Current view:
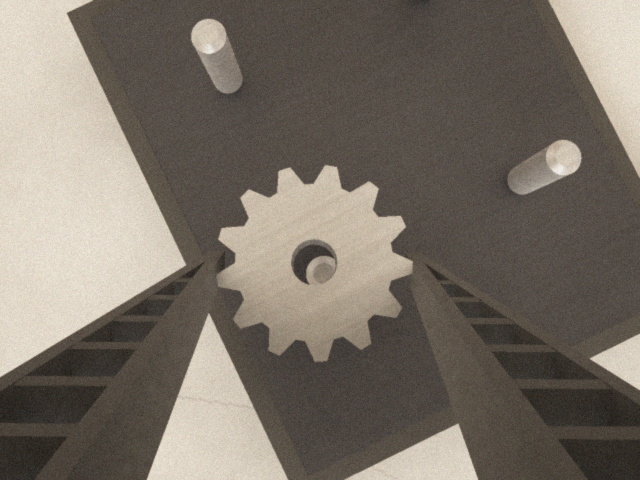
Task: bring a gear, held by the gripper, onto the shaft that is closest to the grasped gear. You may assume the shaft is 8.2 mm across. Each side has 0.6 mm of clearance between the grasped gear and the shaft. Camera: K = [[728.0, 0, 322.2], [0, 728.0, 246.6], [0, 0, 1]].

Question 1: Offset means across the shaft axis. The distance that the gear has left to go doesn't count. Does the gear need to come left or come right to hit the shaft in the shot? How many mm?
Right, 2.2 mm
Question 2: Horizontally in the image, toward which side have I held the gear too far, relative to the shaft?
The left.
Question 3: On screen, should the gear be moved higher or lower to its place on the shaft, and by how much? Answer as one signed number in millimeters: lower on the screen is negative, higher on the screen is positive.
-1.8 mm
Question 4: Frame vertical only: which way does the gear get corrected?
Toward the bottom
